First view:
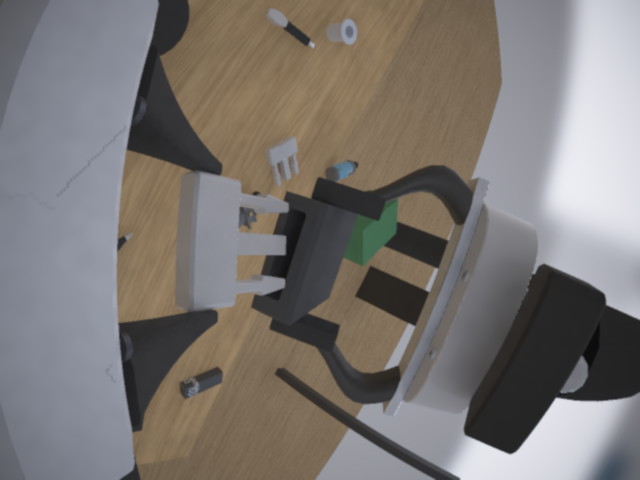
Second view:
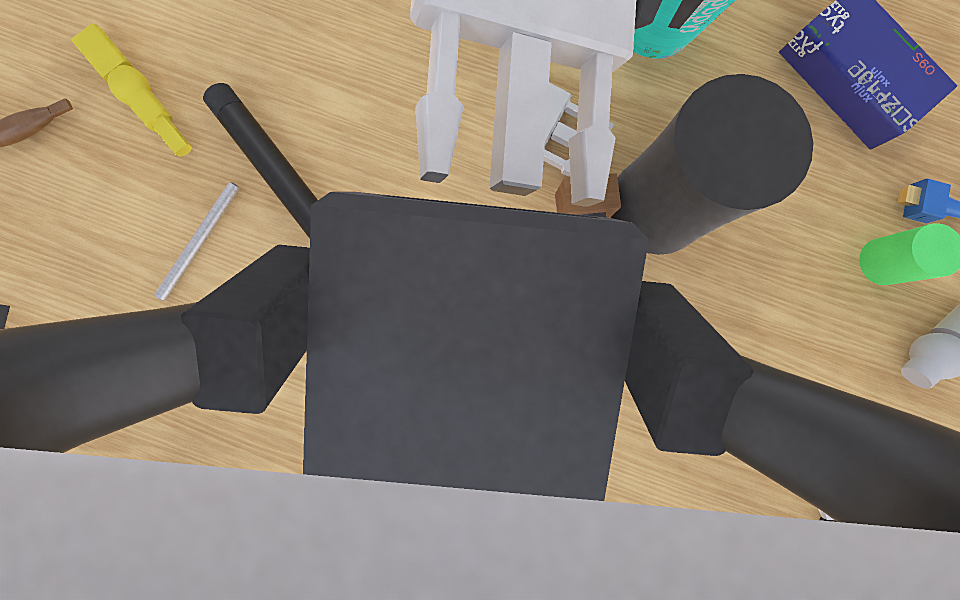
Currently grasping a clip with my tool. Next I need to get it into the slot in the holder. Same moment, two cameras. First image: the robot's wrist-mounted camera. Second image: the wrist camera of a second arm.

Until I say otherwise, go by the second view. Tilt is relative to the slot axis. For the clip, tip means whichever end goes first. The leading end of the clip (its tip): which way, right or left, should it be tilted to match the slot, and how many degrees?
Left, 2°

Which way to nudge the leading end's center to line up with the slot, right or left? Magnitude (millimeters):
Left, 4 mm

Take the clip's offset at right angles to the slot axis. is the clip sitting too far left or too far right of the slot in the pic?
too far right

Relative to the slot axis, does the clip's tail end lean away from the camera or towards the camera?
Away

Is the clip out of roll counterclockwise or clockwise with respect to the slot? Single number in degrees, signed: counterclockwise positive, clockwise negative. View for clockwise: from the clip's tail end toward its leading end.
18

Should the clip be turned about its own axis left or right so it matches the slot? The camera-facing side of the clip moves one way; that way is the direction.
Left
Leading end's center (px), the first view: (280, 245)
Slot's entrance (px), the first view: (284, 255)
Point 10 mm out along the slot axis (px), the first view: (273, 257)
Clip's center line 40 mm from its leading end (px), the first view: (194, 241)
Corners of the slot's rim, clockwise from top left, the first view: (290, 207), (307, 213), (278, 301), (263, 294)
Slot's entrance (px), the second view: (491, 206)
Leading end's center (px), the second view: (514, 190)
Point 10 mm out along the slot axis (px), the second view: (497, 145)
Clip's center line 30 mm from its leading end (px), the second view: (526, 19)
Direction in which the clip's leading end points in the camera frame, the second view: [-0.07, 1.00, -0.04]
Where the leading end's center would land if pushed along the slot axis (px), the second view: (512, 208)
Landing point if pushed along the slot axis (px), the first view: (283, 244)

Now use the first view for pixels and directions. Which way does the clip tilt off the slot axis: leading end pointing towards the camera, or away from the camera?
Towards

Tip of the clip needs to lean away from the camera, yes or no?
Yes
